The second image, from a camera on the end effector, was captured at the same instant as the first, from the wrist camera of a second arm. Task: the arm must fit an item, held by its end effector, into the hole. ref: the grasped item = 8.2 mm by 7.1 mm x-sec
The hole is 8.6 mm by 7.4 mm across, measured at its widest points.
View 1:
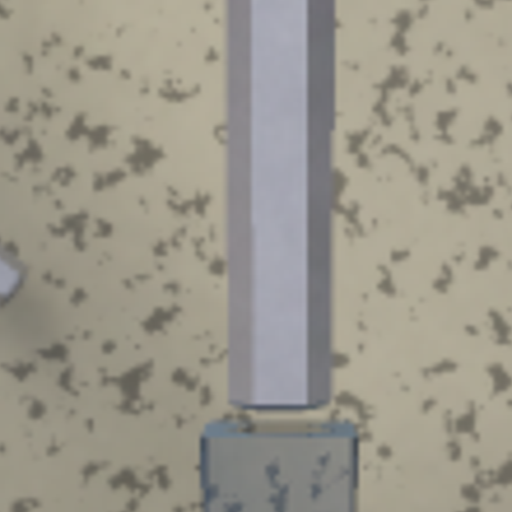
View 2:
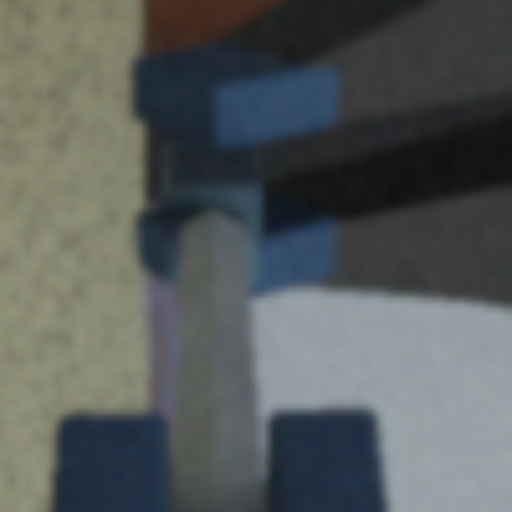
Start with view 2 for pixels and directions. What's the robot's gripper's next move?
It's lined up and straight, so guide it straight in.
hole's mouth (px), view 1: [279, 429]
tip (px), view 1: [280, 407]
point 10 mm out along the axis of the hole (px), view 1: [279, 300]
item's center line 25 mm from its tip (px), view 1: [279, 74]
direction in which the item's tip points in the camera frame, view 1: [0.00, 0.98, 0.20]
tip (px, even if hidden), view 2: [213, 242]
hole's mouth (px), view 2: [213, 237]
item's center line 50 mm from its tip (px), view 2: [217, 448]
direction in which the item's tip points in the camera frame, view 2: [0.00, -0.40, 0.91]
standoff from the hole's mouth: 2 mm
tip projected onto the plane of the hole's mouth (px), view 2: [213, 237]
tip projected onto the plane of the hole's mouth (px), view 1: [280, 429]
